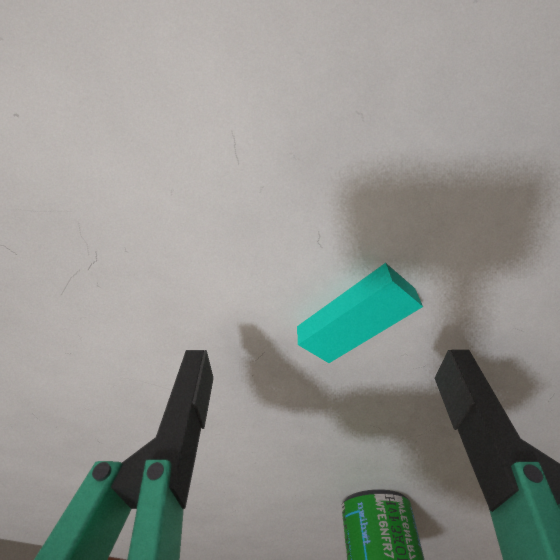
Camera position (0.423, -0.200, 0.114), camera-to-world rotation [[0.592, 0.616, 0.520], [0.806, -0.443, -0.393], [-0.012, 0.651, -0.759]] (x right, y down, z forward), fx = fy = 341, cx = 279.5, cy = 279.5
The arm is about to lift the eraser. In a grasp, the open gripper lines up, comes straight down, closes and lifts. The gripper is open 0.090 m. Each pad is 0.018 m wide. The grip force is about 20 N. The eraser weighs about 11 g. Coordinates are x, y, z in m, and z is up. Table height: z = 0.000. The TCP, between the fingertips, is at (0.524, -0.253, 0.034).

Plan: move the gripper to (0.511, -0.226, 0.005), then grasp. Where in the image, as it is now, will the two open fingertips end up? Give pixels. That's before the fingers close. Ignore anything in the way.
(249, 267) and (471, 266)

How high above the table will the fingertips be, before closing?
0.005 m

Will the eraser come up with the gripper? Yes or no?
No
